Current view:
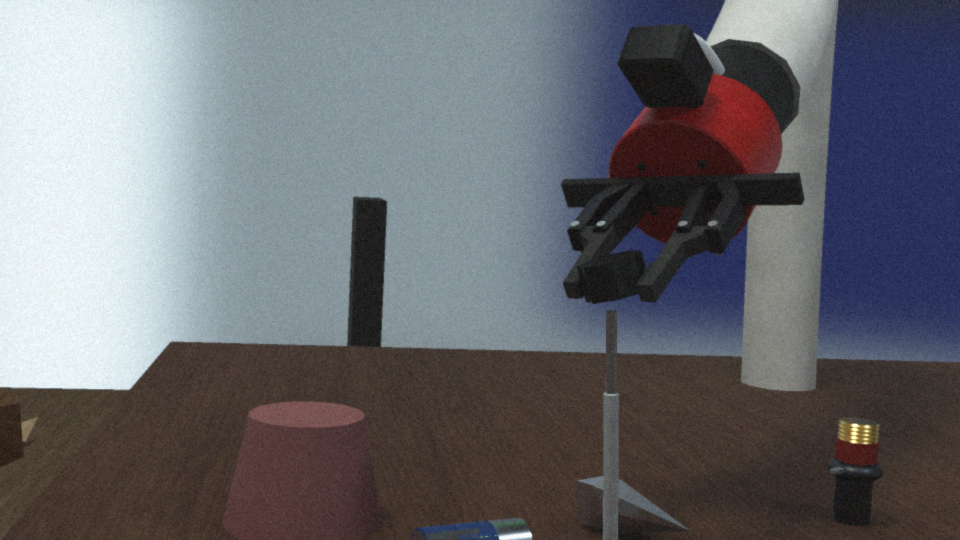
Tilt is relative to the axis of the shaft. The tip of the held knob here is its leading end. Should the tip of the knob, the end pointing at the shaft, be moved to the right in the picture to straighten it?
No
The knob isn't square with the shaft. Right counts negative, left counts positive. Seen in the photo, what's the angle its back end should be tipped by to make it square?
-14.0°
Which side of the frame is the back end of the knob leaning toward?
Left
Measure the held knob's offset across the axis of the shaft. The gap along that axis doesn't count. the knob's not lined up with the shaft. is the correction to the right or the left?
to the left
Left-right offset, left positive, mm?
-3 mm
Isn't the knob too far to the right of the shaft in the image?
Yes
